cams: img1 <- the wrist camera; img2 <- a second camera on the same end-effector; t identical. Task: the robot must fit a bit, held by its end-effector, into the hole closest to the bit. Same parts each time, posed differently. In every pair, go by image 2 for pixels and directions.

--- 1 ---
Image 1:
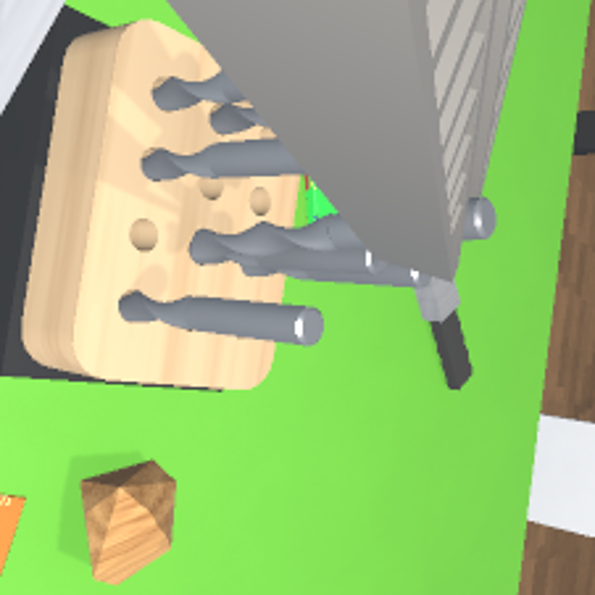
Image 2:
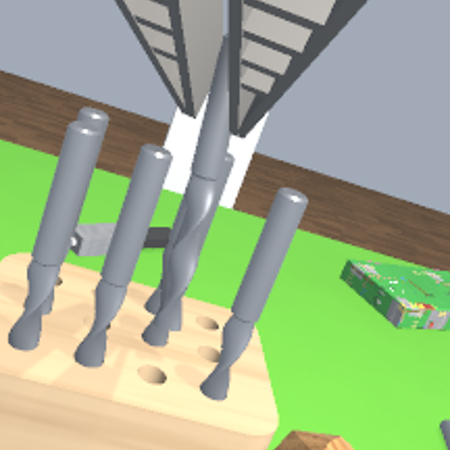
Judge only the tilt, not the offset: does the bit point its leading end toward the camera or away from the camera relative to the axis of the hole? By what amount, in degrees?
toward, 1°
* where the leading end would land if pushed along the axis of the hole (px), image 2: (155,358)
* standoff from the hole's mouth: 8.5 mm

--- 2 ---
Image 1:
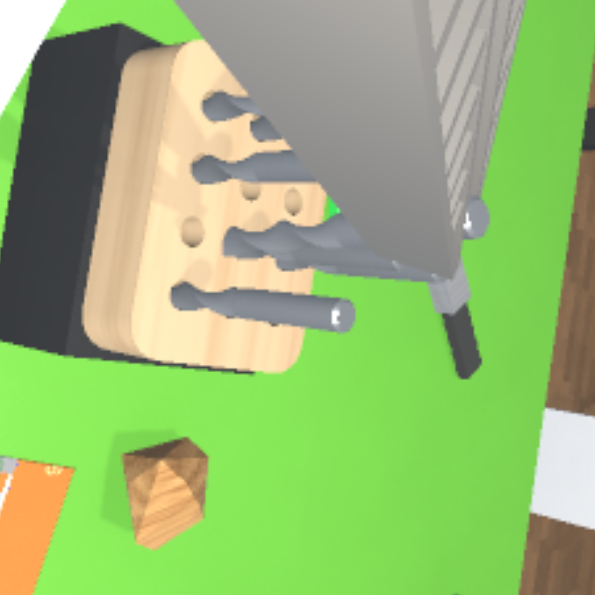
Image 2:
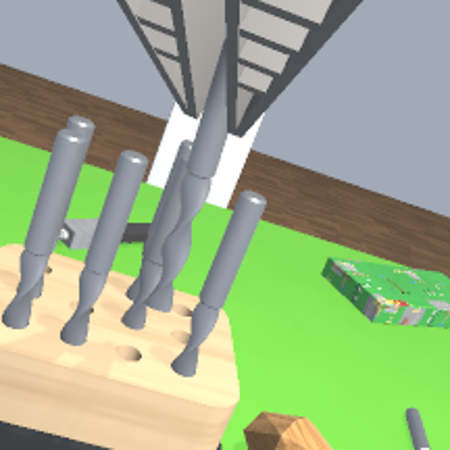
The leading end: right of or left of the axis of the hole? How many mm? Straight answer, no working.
right, 2.5 mm
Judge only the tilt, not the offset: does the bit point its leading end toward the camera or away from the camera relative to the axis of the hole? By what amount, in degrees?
away, 7°
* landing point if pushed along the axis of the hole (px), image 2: (136,362)
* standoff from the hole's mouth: 15.4 mm
